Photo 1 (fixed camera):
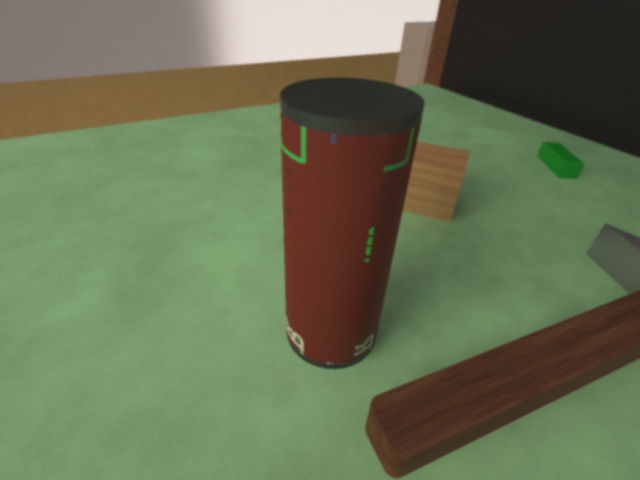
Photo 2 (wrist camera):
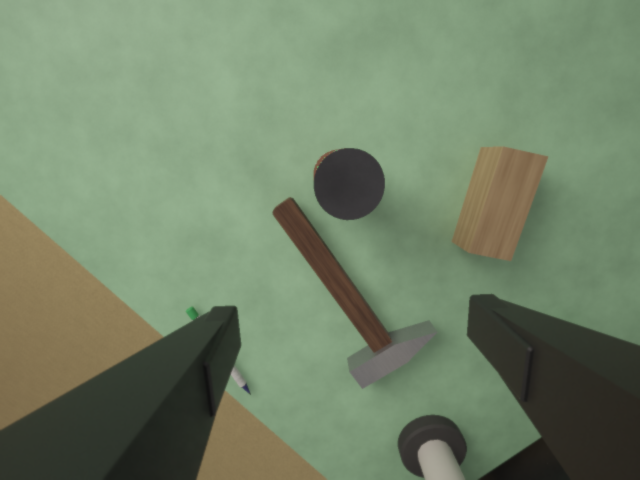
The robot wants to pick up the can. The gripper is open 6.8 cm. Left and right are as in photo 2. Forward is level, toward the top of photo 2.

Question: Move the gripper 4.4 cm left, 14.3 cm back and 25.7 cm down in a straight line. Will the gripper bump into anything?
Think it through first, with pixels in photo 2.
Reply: Path of the gripper's tip: (353, 321) to (285, 327)
Height above the table: 29.4 cm to 3.7 cm
Nothing is in the way.
Answer: No
